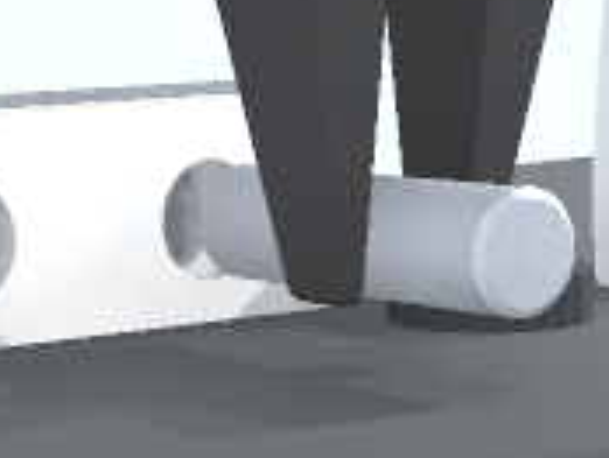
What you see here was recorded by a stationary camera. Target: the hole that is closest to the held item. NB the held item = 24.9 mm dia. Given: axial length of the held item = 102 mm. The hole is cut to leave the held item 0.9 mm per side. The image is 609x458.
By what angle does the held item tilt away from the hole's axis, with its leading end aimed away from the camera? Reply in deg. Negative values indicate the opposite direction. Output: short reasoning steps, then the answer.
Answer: Leading end at (243, 220)
50 mm back along its center line: (373, 235)
If it were straight, that would be at (394, 237)
The difference has a component of 19.6 px toward the camera
At about 3.62 px/mm, that's 19.6 / 3.62 = 5.4 mm
Its back end leans asin(5.4 / 50) = 6° that way, so its leading end points away from the camera
Answer: 6
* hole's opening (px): (210, 219)
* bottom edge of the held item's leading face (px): (237, 269)
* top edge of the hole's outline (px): (216, 159)
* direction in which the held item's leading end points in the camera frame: [-0.54, -0.22, 0.82]
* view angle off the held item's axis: 33°
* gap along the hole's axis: 11.6 mm
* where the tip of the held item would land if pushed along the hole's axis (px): (210, 216)
